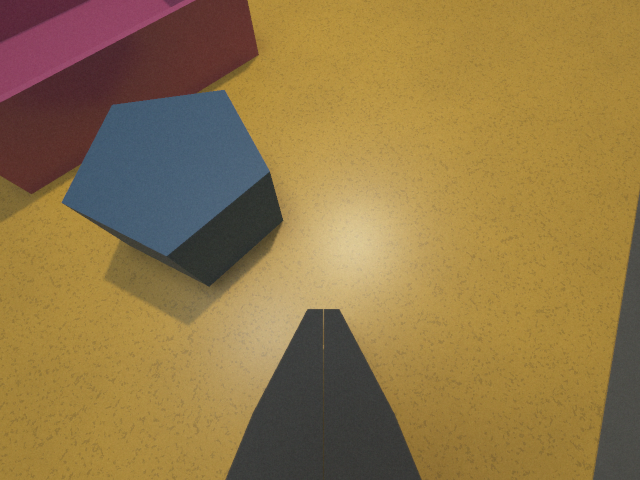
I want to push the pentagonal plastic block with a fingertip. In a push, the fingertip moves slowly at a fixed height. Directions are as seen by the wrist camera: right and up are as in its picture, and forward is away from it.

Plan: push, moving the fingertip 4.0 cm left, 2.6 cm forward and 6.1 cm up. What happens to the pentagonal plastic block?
It slides, and turns counterclockwise by about 25° (seen from above).
